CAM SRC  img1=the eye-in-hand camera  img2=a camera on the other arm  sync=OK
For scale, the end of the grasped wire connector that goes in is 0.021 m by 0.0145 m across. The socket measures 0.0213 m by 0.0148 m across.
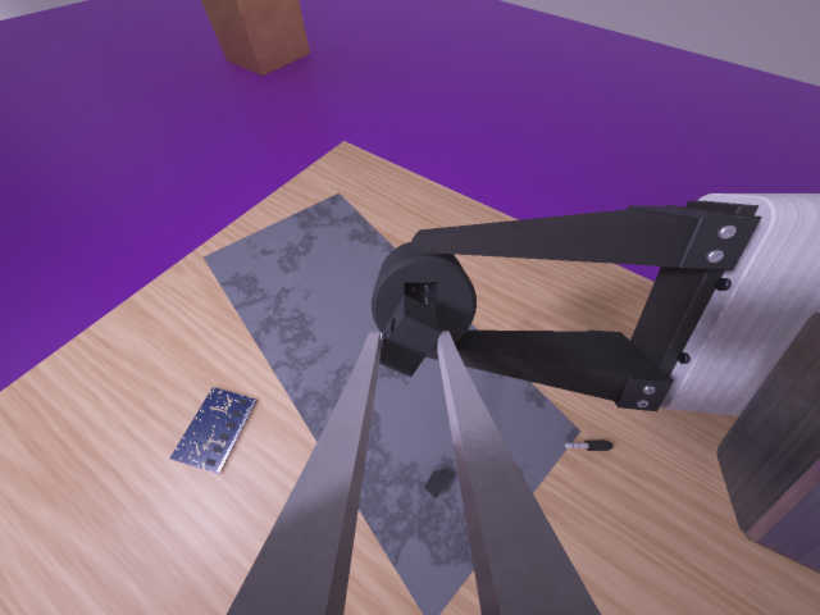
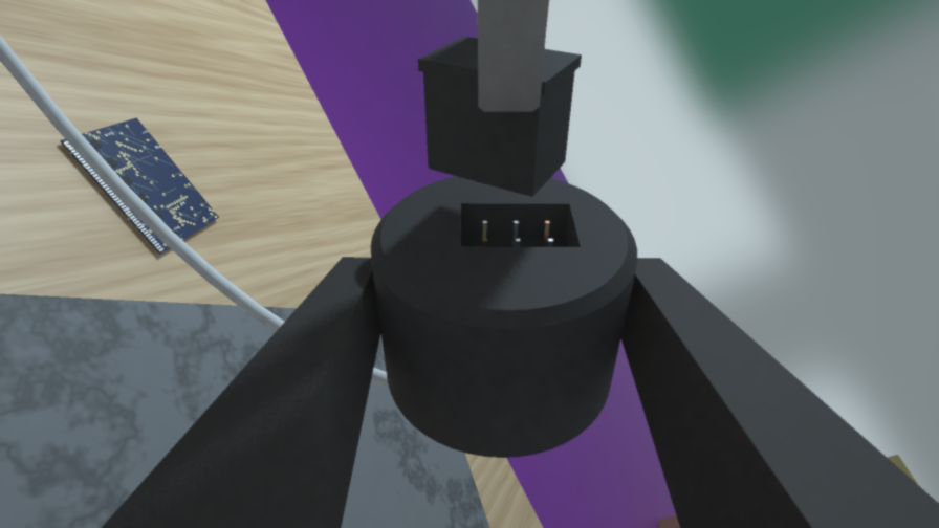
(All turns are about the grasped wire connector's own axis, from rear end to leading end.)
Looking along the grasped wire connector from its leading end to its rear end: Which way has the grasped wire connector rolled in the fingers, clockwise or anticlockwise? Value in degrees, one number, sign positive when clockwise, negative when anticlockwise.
-29
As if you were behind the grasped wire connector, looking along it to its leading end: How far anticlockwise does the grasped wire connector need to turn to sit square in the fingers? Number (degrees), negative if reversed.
29
